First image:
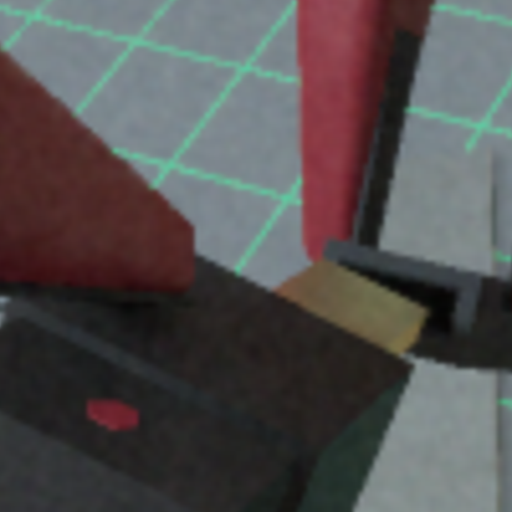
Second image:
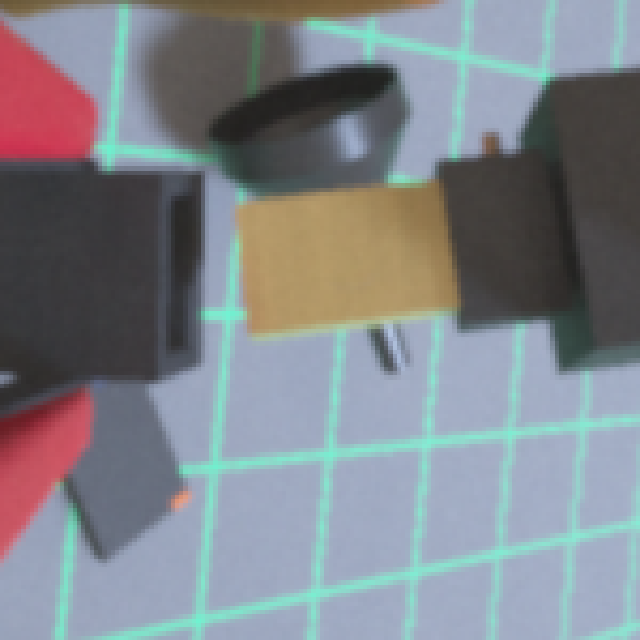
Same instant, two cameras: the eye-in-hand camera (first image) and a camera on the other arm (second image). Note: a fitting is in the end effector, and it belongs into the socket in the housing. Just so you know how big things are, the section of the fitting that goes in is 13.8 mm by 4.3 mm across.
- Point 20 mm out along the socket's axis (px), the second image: (371, 279)

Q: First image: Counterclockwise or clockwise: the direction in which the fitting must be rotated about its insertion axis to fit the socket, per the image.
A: counterclockwise

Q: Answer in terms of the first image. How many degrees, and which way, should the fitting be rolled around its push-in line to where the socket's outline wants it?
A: 15° counterclockwise.

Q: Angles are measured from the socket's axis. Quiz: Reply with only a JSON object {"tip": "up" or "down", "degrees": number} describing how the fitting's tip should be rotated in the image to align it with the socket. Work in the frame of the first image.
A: {"tip": "down", "degrees": 19}

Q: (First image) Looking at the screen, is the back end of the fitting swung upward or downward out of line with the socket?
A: downward
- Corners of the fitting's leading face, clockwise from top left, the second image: (233, 206), (236, 216), (249, 339), (247, 333)
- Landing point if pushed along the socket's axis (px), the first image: (393, 303)
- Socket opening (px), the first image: (392, 301)

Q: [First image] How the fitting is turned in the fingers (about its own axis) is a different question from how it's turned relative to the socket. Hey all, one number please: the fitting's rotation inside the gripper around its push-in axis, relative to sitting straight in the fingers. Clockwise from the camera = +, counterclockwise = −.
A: 27°
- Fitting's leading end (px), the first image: (370, 299)
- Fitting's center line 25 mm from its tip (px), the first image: (281, 364)
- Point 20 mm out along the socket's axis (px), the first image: (314, 288)
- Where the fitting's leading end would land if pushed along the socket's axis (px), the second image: (183, 270)

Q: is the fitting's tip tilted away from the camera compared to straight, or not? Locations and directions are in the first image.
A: yes
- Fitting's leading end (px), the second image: (241, 273)
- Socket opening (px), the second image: (182, 272)
